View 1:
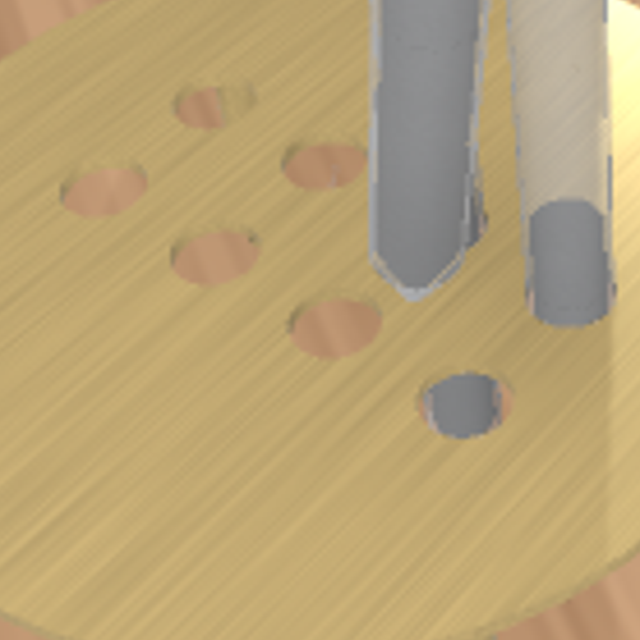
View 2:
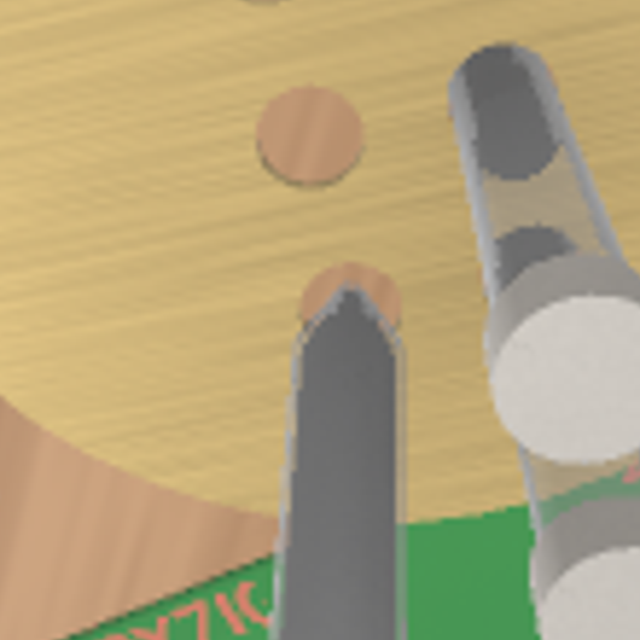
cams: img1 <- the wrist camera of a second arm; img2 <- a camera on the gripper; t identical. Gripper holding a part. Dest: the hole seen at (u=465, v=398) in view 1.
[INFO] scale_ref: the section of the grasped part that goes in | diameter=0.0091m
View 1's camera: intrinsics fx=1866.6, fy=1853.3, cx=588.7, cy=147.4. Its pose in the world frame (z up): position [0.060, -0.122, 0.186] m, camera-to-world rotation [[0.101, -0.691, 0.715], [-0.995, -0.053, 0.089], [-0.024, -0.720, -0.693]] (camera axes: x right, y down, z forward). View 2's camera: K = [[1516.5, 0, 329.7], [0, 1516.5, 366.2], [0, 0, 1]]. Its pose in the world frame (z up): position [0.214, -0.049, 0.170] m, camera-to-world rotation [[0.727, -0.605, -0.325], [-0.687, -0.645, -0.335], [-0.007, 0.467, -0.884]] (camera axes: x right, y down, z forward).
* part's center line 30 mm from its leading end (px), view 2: [340, 557]
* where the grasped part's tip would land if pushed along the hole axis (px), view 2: [350, 244]
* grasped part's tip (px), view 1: [414, 291]
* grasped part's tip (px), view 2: [350, 292]
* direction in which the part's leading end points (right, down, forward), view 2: [0.03, -0.66, 0.75]
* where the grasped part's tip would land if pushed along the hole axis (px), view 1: [423, 360]
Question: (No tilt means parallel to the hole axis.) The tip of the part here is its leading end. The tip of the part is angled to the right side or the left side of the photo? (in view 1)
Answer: It is angled to the left side.
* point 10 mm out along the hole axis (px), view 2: [351, 359]
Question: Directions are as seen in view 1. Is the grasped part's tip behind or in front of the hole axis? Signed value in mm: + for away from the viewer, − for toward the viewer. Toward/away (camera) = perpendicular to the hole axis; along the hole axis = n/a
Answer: +6
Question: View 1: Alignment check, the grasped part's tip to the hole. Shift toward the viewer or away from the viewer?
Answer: toward
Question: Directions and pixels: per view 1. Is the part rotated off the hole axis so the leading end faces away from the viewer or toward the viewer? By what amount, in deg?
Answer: away, 12.1 deg
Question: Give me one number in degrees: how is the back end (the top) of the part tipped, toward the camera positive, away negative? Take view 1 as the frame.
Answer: +12.1°
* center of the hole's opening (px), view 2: [351, 310]
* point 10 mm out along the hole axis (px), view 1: [457, 333]
